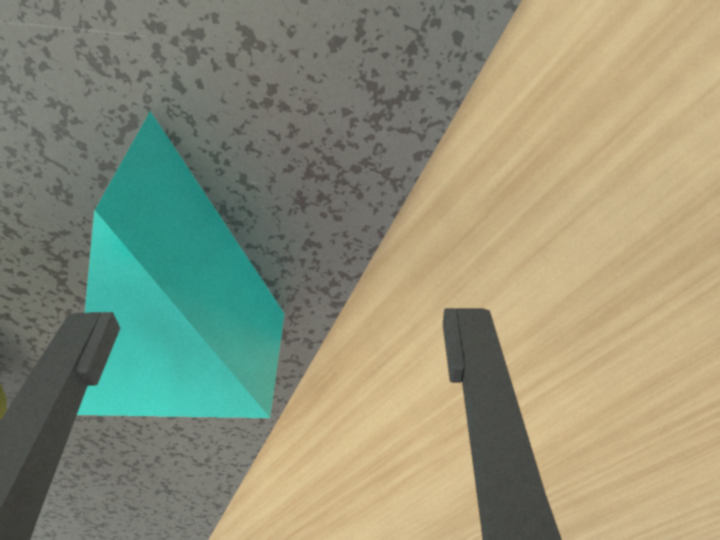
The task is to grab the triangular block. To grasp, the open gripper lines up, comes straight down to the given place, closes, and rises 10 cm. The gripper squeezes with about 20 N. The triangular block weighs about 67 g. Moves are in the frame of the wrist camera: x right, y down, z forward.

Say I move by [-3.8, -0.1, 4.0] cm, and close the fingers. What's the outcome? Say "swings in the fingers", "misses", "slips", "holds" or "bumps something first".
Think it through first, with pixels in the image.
Open fingertips: [39, 304] and [279, 301]
Their height above the table: 2.0 cm
Way in: clear.
The fingers overlap it by 1.9 cm from their tips.
Width at the pads: 3.5 cm
Once gripped, the pads press on it about 20° from head-on.
Weight: about 67 g
Center of mass: [171, 306], 0.2 cm horizontally from the middle of where it's gripped
The pads can hold that.
Answer: holds

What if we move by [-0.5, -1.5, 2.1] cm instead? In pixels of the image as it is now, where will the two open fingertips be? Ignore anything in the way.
[135, 248] and [410, 244]

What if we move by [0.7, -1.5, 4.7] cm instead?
[213, 251] and [443, 248]

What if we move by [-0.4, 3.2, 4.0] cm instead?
[164, 425] and [404, 423]

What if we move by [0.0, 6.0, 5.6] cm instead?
[197, 503] and [415, 502]

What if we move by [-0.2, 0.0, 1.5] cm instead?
[135, 313] and [422, 309]
